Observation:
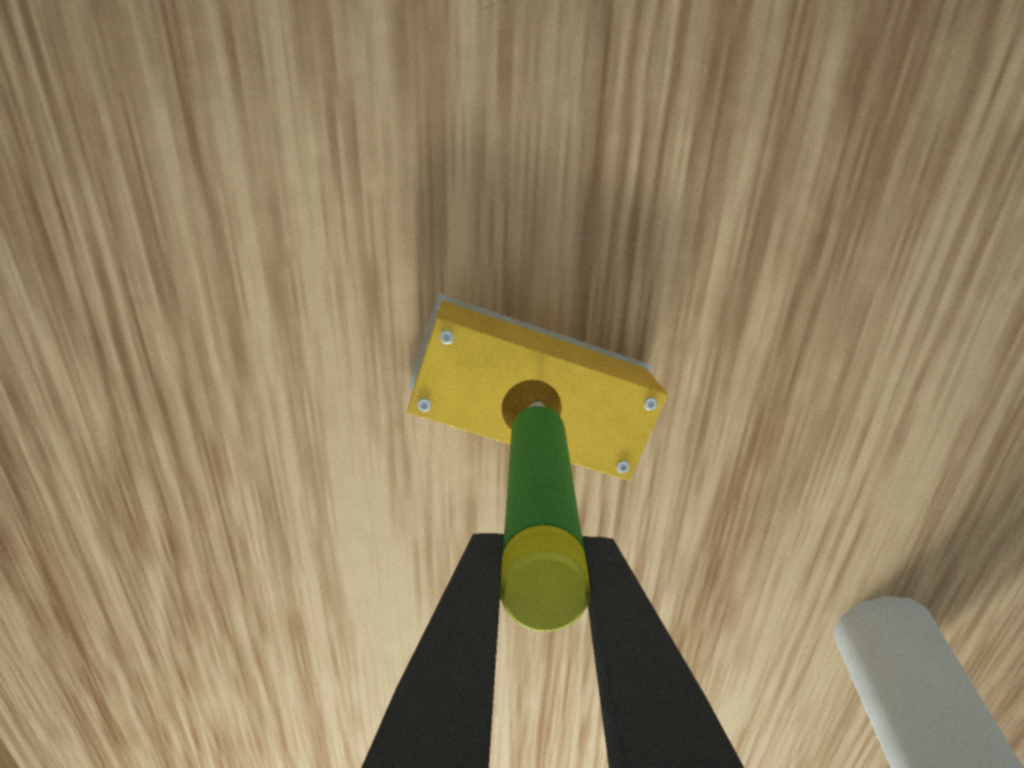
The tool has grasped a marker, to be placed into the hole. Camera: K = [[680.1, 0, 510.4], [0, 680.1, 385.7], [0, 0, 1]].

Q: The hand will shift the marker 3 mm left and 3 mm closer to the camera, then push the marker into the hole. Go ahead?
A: Not yet. That move goes the wrong way. Swing the marker's back end 3° right and 3° farther from the camera, pivoting on its leading end. Move the marker 3 mm left and 3 mm farther from the camera. Then push it straight in.
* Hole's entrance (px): (531, 408)
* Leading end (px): (536, 401)
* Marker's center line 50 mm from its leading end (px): (538, 449)
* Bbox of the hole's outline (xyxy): [501, 379, 561, 436]
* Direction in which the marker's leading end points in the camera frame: [0.02, -0.27, 0.96]
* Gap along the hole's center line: 2 mm
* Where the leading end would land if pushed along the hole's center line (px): (536, 400)
